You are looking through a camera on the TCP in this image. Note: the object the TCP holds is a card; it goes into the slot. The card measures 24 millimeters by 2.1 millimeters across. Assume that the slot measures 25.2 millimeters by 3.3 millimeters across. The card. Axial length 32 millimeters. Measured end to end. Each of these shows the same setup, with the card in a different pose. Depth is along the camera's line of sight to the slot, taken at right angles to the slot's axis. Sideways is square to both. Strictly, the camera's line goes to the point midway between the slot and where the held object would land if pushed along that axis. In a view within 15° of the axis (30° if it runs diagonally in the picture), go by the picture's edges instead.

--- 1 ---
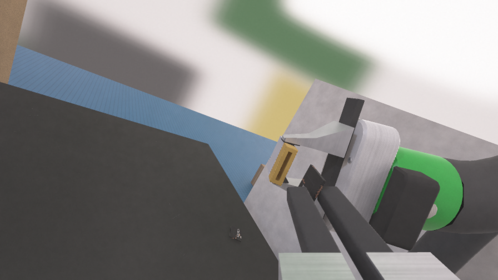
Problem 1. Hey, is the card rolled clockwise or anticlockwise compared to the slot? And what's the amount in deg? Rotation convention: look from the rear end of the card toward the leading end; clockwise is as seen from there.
clockwise, 3°
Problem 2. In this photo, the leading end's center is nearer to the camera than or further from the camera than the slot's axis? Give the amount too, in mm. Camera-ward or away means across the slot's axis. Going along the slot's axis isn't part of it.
further, 11 mm
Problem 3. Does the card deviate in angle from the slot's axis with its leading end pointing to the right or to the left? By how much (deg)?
0°
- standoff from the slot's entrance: 13 mm

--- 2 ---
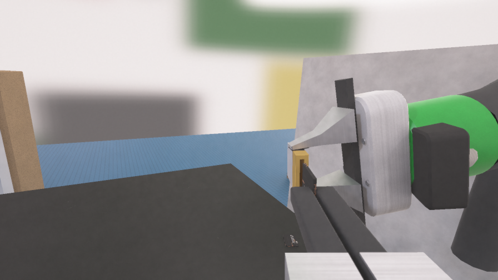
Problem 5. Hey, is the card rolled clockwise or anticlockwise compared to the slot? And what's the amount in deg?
0°
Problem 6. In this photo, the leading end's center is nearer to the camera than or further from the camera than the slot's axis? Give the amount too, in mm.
0 mm
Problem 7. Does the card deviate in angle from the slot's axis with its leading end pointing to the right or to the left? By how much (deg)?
0°
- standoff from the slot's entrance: 7 mm

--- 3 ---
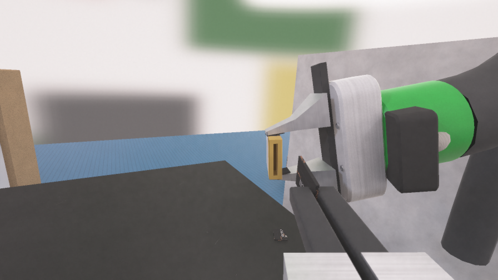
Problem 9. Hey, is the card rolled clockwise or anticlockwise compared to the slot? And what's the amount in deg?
0°
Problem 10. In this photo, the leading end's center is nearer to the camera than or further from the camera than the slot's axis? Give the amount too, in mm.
further, 10 mm
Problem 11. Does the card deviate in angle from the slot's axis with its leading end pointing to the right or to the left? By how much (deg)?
left, 2°
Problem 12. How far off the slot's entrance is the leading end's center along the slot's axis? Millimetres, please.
Unclear from this far: about 5 to 24 mm. A closer look would help.

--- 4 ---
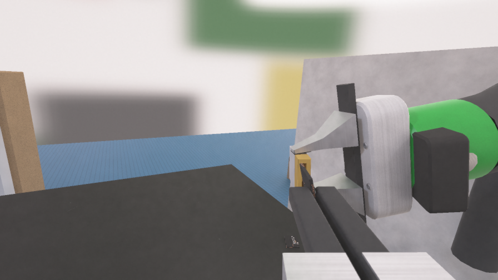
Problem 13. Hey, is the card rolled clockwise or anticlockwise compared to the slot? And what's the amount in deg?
anticlockwise, 12°
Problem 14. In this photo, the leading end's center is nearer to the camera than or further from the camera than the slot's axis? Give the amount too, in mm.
nearer, 4 mm
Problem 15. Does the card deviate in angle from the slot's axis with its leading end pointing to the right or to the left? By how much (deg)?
0°
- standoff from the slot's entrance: 9 mm

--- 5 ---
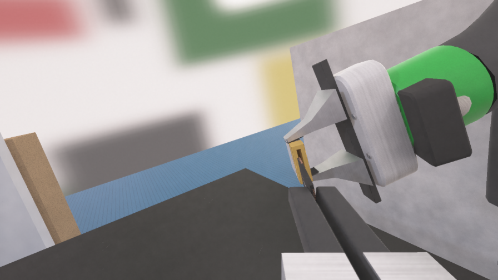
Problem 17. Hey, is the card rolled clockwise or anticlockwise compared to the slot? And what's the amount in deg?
0°
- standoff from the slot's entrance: 13 mm

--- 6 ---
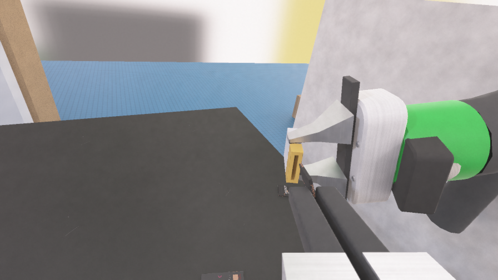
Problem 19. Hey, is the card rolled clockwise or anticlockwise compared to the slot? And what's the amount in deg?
anticlockwise, 18°
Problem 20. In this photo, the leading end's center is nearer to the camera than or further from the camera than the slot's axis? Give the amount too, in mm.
nearer, 6 mm
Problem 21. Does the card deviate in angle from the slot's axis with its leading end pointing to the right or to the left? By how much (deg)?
left, 7°
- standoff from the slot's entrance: 24 mm
